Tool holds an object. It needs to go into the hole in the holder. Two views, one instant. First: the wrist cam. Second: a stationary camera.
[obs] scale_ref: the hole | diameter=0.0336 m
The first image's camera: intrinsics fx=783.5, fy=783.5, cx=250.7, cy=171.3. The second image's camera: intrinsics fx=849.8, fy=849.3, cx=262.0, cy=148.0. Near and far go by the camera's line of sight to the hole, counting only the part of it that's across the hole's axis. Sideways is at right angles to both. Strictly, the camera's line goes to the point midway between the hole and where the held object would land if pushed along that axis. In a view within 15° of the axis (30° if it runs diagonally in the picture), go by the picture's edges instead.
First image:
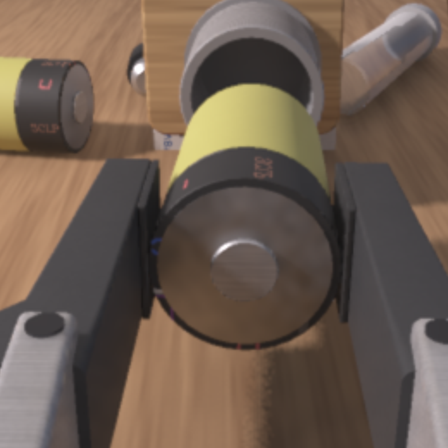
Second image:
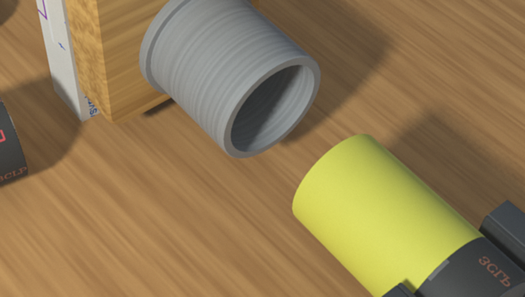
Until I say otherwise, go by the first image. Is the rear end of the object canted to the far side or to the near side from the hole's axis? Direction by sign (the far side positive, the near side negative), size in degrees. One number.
-1
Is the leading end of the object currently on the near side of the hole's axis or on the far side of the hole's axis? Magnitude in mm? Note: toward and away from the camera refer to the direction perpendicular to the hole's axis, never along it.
far side, 4.7 mm
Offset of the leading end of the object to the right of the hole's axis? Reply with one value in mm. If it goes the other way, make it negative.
0.4
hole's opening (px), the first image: (251, 98)
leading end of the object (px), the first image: (252, 150)
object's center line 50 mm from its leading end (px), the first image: (246, 240)
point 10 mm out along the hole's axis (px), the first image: (251, 109)
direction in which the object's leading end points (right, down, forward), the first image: [0.02, -0.35, 0.93]
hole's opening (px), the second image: (273, 109)
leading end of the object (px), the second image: (333, 176)
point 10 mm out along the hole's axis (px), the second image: (294, 129)
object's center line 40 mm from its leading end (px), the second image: (430, 268)
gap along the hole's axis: 28.2 mm
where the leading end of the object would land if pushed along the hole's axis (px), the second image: (273, 118)
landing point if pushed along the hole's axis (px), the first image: (252, 114)
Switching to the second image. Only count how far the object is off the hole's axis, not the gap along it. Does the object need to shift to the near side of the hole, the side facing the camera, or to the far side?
near
